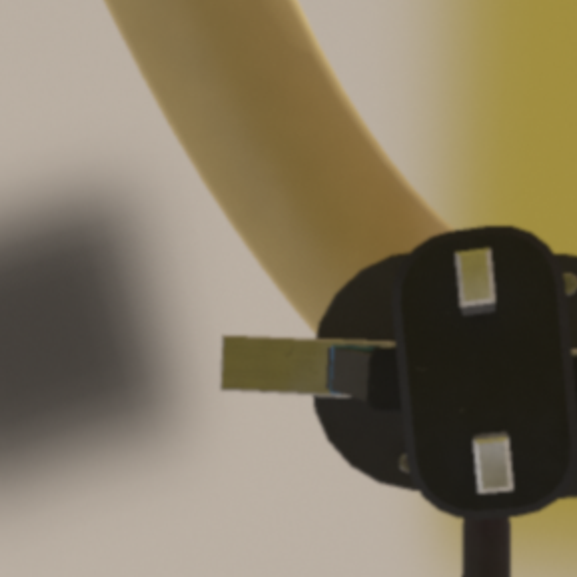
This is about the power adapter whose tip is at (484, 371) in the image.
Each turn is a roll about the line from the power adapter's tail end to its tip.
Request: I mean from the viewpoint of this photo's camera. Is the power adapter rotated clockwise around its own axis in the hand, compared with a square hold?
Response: no
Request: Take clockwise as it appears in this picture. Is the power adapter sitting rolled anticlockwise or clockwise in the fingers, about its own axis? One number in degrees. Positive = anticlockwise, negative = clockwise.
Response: 9
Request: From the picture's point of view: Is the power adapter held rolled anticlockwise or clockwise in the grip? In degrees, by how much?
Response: 9° anticlockwise
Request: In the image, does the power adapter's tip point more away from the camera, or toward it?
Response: toward
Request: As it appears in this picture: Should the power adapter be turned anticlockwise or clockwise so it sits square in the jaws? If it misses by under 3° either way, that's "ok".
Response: clockwise
